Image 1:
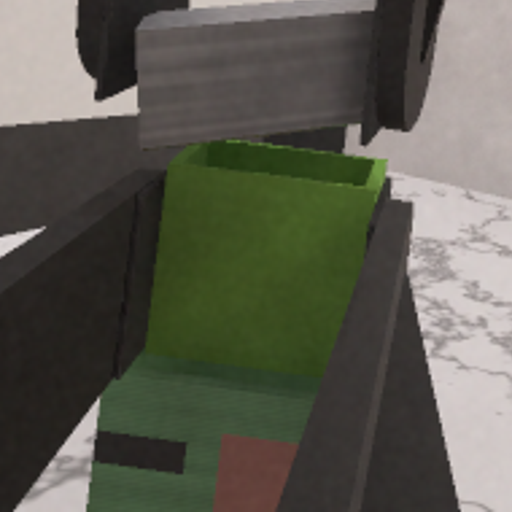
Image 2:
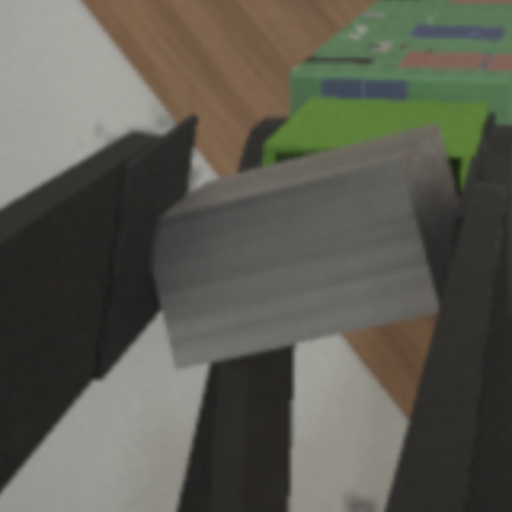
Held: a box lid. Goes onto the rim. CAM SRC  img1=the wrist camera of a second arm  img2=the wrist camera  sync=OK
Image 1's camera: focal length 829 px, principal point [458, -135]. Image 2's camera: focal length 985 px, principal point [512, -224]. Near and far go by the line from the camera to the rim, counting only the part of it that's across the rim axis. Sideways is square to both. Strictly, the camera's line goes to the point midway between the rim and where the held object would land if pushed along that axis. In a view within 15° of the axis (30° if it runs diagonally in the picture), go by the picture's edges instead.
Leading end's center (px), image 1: [268, 119]
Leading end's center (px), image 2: [337, 216]
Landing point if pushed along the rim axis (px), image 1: [263, 160]
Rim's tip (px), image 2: [367, 196]
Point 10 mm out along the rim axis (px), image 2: [349, 228]
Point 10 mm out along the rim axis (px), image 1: [292, 82]
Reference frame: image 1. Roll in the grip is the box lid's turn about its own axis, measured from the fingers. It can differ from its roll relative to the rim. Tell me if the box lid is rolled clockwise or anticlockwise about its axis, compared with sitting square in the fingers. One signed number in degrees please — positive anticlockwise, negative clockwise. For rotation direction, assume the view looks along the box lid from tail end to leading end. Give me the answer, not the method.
24
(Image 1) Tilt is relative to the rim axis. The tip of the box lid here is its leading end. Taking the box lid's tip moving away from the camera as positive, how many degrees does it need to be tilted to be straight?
2°
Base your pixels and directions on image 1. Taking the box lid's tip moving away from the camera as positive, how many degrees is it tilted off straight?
-2°
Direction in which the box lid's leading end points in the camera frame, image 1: [0.04, 1.00, -0.02]
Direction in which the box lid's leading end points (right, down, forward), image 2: [0.21, 0.07, 0.98]
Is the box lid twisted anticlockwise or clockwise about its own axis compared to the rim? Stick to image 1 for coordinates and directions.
Anticlockwise
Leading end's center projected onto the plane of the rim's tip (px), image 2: [347, 200]
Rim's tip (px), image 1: [283, 161]
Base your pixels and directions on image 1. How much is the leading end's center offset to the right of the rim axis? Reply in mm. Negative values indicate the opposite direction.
-2.4
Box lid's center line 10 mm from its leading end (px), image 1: [265, 39]
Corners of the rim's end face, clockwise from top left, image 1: [167, 163], [199, 135], [387, 159], [376, 190]
